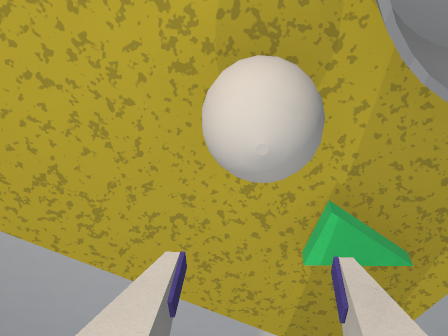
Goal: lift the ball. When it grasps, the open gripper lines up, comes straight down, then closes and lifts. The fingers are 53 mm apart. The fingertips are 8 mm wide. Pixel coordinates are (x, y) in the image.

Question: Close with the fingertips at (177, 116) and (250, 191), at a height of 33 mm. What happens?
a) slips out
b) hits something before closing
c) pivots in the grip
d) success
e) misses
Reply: a
